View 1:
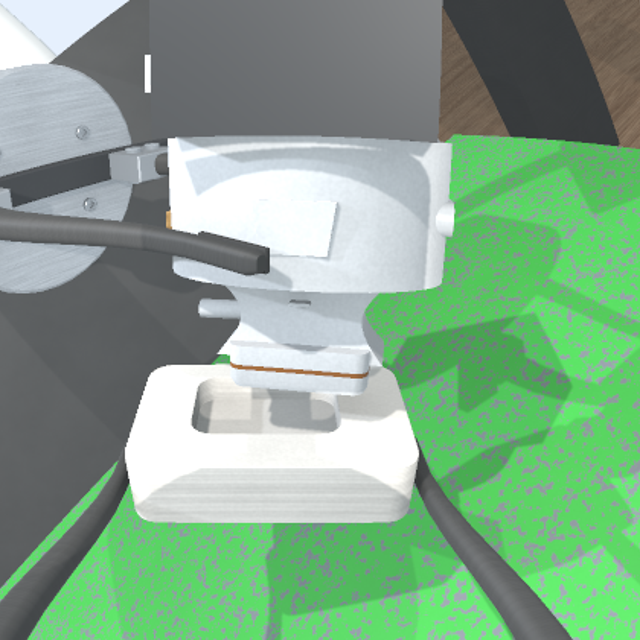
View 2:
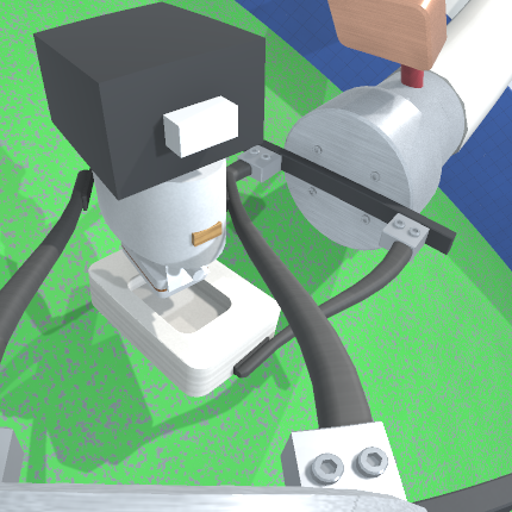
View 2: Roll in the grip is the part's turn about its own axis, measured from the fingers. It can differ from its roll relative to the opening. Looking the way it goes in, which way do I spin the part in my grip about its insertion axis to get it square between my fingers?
Clockwise
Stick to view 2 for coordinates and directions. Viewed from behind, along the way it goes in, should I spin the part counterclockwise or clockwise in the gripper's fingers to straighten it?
clockwise
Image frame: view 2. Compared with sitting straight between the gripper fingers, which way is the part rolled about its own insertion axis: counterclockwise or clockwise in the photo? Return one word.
counterclockwise
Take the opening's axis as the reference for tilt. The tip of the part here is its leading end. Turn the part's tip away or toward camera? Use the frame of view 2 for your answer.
toward
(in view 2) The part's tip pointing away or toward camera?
away
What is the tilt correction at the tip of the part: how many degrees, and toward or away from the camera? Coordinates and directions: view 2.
5° toward the camera
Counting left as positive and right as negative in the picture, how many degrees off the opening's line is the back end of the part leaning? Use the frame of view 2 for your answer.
5°
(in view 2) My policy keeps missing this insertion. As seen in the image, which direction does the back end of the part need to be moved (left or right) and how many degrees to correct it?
Right, 5 degrees
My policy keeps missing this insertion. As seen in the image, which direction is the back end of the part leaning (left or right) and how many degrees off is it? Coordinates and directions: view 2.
Left, 5 degrees
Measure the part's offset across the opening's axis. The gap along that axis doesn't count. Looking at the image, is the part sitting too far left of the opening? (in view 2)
Yes
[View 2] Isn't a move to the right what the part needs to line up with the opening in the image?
Yes
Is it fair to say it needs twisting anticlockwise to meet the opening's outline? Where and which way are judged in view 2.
Yes
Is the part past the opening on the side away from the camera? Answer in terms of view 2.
Yes
